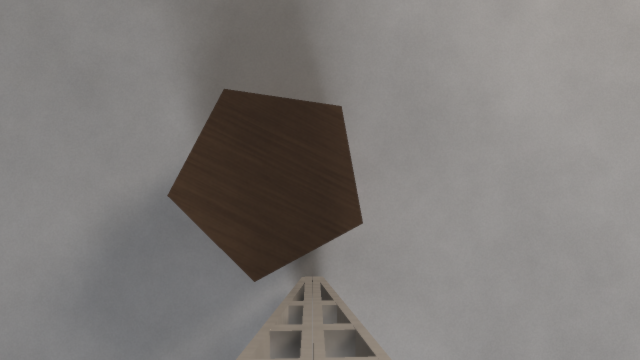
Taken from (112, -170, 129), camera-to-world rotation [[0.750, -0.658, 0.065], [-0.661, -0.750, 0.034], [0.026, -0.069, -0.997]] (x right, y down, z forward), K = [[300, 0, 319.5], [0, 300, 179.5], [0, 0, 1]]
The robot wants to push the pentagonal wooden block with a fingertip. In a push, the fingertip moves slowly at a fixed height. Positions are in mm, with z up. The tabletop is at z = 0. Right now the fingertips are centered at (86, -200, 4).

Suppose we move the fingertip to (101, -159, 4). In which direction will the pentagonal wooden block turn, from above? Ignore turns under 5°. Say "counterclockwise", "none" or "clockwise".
clockwise

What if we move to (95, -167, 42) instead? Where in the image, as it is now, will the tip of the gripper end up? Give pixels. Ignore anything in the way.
(259, 229)

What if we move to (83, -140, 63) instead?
(122, 183)

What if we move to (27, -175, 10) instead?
(150, 358)
